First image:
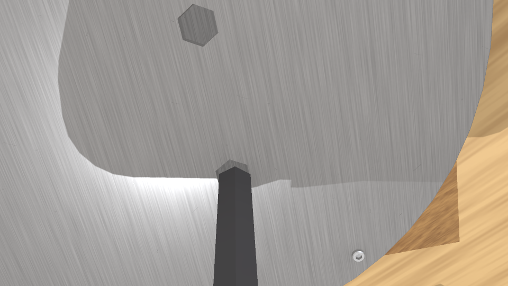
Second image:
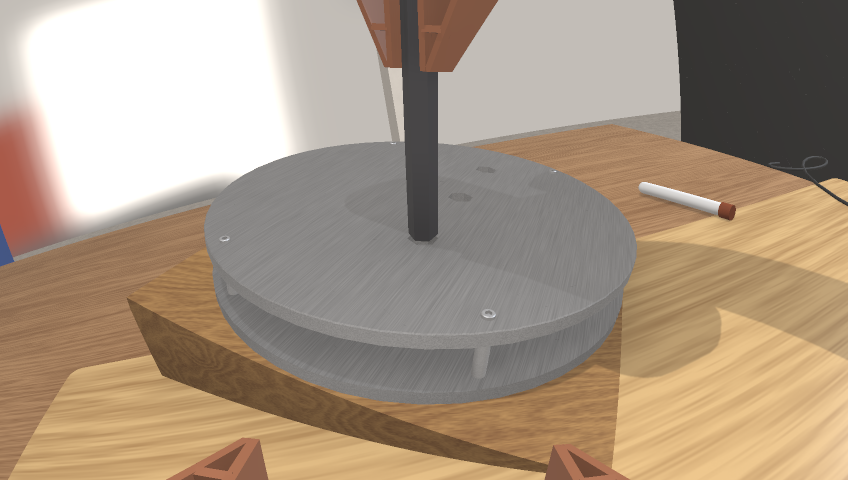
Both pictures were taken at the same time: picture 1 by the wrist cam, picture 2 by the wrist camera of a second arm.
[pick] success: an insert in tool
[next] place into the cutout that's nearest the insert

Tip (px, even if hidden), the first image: (234, 180)
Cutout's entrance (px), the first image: (233, 176)
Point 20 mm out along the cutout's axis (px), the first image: (231, 204)
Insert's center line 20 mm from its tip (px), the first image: (235, 218)
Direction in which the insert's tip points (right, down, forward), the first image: [-0.04, -0.48, 0.88]
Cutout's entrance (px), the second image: (422, 238)
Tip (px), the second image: (423, 234)
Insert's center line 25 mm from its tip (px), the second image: (422, 179)
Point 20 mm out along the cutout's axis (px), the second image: (425, 191)
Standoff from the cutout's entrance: 1.9 mm
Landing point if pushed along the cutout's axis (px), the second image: (423, 239)
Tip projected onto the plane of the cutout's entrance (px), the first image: (234, 177)
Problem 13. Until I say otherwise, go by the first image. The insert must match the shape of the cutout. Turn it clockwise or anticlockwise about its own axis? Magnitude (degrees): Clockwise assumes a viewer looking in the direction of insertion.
13° anticlockwise
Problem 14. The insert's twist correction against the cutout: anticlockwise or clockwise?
The twist correction is anticlockwise.
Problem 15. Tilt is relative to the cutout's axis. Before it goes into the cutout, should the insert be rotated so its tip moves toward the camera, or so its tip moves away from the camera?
It should be rotated so its tip moves away from the camera.
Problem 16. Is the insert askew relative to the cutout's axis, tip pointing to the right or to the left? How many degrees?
2° left
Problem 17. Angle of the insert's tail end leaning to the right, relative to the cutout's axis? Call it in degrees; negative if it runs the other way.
+2
